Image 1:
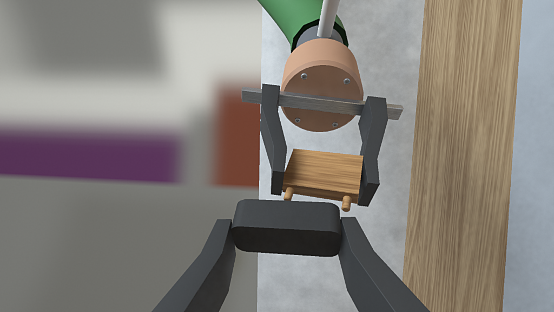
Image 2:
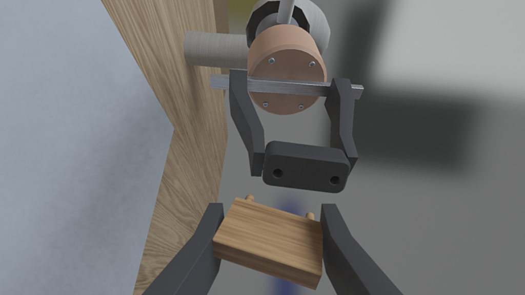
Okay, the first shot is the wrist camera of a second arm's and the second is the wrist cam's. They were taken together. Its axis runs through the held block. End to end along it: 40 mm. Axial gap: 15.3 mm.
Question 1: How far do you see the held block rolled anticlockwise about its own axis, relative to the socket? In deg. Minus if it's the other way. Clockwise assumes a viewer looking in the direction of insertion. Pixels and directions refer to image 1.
-3

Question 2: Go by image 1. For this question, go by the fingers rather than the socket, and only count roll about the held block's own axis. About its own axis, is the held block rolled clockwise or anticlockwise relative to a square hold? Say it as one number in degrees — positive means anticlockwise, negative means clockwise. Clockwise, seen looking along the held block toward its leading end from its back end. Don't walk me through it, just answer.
-12

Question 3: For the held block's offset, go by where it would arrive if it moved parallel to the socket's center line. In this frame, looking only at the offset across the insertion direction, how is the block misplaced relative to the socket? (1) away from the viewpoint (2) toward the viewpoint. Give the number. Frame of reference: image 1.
1

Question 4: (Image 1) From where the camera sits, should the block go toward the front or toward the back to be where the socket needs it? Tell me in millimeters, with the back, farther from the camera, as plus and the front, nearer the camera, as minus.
-10.8 mm

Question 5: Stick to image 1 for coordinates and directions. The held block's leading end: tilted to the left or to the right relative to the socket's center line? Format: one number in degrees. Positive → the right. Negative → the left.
-11

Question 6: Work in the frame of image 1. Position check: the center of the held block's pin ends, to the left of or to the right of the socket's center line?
right

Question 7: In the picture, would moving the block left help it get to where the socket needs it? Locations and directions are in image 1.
Yes
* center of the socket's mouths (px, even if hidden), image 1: [287, 215]
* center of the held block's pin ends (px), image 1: [315, 205]
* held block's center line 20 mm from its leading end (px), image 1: [321, 179]
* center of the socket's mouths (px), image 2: [306, 177]
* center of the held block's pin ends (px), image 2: [279, 206]
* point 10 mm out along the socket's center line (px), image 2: [308, 186]
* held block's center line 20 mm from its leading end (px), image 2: [272, 231]
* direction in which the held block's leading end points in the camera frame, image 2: [0.22, -0.39, 0.89]
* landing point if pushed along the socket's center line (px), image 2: [278, 190]
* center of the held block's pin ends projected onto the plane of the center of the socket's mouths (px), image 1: [315, 228]

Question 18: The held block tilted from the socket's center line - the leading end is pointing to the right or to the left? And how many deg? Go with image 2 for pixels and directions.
11° right

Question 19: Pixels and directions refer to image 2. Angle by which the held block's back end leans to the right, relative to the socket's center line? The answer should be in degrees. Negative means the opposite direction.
-11
